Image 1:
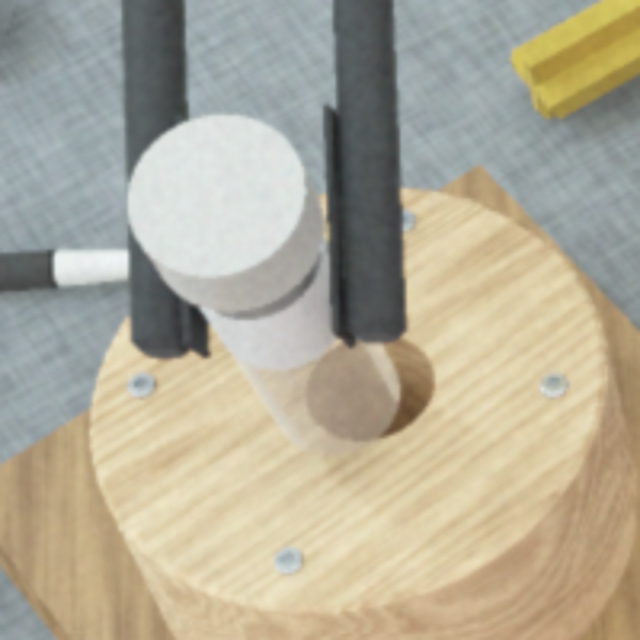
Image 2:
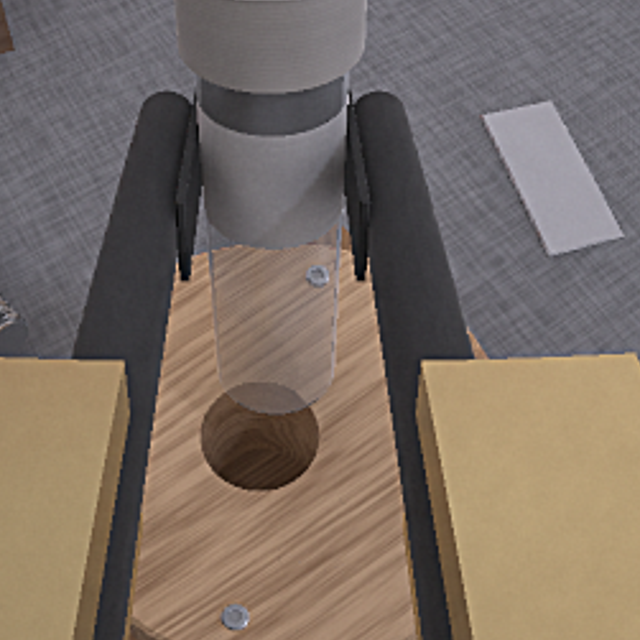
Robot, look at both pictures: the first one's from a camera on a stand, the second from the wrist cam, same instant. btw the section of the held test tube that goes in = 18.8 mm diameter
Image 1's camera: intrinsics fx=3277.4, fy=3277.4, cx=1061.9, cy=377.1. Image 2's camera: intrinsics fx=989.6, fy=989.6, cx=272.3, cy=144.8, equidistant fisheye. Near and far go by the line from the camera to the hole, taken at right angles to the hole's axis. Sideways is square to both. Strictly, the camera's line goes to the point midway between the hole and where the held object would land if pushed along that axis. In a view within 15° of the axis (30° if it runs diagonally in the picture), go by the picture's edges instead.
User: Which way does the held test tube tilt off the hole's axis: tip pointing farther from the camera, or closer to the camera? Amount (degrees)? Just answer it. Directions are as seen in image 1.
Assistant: 13° farther
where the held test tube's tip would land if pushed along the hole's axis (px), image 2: [276, 393]
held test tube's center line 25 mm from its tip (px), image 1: [300, 336]
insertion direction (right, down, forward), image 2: [0.00, 0.62, 0.78]
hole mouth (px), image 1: [370, 387]
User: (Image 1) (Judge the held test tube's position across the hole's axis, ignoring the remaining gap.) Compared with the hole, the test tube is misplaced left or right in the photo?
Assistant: Left
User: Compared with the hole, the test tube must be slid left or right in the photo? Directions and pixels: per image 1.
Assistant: Right
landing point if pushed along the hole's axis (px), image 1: [349, 430]
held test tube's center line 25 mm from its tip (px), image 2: [274, 261]
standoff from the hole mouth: 8.6 mm
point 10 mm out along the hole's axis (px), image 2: [258, 412]
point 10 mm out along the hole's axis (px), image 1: [357, 349]
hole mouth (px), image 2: [259, 435]
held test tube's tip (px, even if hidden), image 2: [275, 371]
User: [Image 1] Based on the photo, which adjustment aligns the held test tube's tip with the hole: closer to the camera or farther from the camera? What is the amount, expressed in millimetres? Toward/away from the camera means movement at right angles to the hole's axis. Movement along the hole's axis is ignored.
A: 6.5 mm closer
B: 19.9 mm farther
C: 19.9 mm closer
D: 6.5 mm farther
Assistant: D
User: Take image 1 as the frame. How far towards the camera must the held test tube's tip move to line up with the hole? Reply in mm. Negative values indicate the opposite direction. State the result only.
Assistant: -6.5
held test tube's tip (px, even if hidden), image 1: [337, 398]
